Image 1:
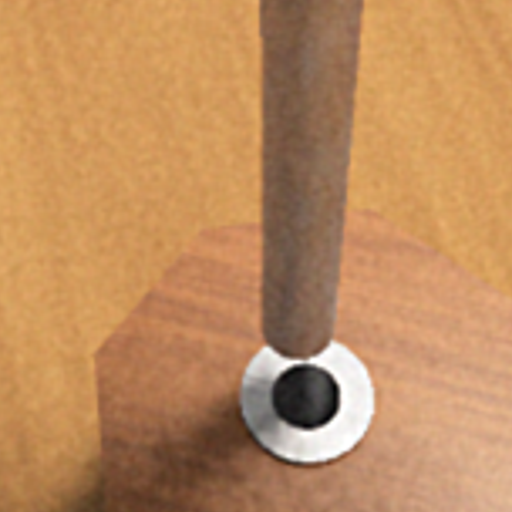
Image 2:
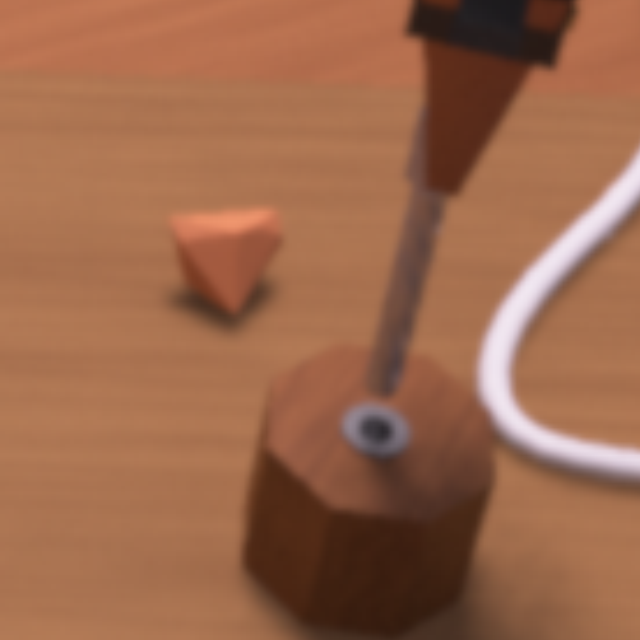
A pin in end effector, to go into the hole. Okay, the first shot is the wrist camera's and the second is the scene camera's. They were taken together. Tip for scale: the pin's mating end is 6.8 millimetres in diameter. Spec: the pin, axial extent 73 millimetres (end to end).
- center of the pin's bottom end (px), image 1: (298, 326)
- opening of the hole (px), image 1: (306, 396)
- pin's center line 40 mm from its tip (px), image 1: (308, 75)
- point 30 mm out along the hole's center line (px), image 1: (322, 249)
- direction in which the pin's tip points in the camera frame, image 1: [0.03, 0.62, 0.79]
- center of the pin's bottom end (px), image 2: (381, 385)
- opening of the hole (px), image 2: (376, 429)
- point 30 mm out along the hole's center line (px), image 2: (403, 321)
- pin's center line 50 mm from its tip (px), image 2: (428, 201)
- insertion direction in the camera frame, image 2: [-0.05, 0.75, 0.66]
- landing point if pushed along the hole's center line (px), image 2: (369, 432)
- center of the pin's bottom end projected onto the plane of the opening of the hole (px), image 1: (292, 385)
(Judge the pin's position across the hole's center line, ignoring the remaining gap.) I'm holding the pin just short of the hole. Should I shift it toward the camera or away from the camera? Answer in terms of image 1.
I should shift it toward the camera.
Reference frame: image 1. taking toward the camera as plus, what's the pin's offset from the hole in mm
-1 mm
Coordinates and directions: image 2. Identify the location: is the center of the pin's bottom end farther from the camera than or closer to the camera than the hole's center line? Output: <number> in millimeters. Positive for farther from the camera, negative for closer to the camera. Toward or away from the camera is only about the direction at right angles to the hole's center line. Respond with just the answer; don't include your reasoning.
-1
